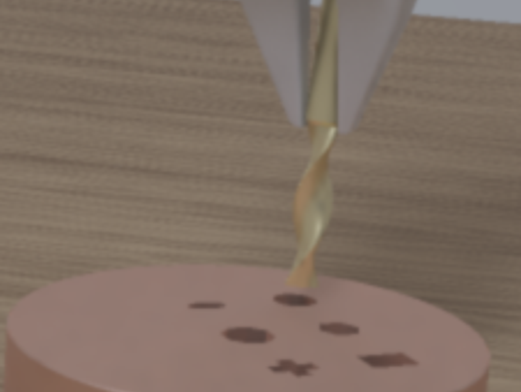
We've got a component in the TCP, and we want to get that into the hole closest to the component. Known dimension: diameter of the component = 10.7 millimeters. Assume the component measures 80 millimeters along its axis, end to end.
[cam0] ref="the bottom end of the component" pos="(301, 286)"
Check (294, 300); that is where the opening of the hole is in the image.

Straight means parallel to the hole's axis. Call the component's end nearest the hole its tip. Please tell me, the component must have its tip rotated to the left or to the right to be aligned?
To the right.
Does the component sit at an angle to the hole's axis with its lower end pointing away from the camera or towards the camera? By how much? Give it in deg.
9 degrees towards
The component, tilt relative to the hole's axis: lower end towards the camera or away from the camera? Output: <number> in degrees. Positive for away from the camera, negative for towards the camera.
-9
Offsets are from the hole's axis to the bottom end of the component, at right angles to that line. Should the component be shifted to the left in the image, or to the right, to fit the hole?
It should be shifted to the left.
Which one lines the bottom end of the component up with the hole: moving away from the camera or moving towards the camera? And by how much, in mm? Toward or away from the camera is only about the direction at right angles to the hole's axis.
Unclear from this view: somewhere between 3.0 mm towards and 7.0 mm away. A closer look or another angle would help.
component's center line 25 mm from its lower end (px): (314, 194)
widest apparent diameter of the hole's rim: 44 px
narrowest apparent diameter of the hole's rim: 12 px
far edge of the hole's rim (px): (295, 293)
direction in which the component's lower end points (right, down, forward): [-0.13, 0.99, 0.07]
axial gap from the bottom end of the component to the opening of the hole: 4.2 mm
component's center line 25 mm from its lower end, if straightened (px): (308, 196)
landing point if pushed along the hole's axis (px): (300, 301)
